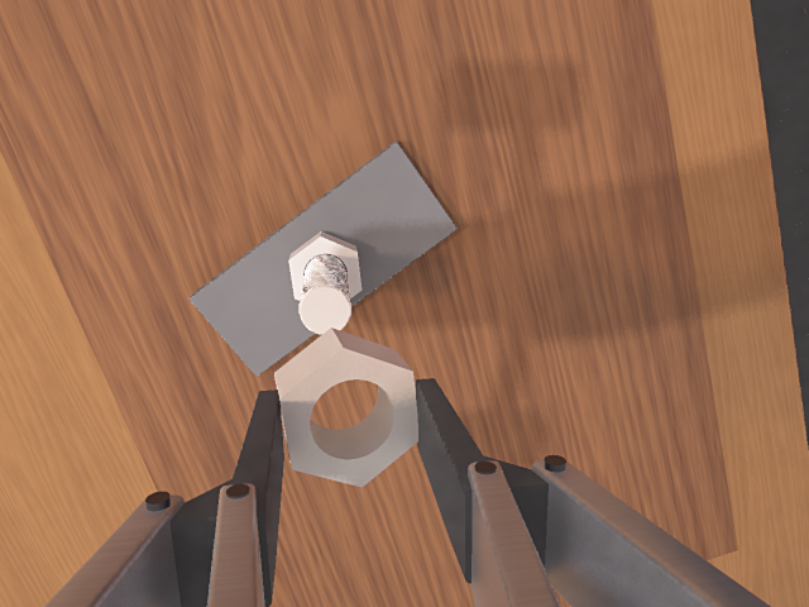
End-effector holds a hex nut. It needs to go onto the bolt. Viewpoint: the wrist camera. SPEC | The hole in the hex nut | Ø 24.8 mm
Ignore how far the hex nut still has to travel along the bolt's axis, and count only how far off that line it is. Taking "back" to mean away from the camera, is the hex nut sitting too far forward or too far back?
too far back
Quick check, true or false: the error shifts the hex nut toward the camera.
False
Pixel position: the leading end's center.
(340, 393)
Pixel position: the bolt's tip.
(325, 310)
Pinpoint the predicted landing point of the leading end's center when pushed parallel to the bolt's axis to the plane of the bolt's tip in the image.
(336, 317)
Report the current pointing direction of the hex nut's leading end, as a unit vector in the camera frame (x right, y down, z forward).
[-0.27, -0.24, 0.93]
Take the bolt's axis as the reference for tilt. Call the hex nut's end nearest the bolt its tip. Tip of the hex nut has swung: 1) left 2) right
1
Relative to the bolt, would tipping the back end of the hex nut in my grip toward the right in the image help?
No
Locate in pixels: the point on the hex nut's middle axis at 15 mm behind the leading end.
(349, 412)
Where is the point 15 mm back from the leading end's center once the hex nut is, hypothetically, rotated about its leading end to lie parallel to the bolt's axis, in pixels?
(341, 413)
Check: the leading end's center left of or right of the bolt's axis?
Right
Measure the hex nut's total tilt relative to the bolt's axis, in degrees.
9.2
